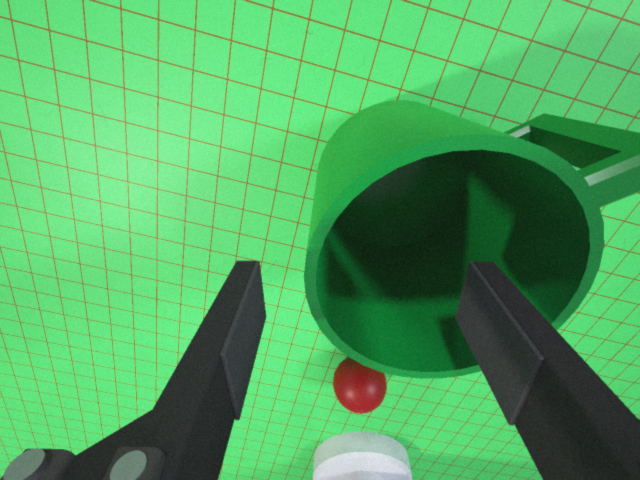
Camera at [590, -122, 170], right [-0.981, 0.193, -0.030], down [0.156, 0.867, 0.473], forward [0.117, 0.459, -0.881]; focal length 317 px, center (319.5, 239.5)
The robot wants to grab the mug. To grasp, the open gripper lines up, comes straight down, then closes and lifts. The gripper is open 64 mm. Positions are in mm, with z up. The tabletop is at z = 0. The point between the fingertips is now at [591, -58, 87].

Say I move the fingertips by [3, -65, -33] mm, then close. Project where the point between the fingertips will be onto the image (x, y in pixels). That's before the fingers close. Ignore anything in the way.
[318, 70]

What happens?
The fingers miss it, and close on air.

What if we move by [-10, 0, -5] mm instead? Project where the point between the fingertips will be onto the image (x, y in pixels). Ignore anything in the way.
[389, 276]

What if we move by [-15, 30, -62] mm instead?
[386, 260]
